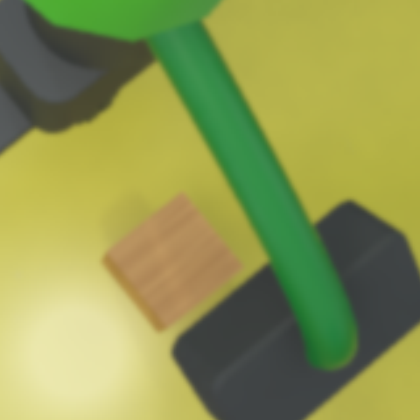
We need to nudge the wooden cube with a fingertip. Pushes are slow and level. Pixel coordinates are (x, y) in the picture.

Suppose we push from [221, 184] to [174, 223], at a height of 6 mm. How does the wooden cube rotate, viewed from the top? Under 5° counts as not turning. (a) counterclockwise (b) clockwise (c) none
a

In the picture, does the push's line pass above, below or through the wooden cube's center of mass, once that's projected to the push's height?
Above it
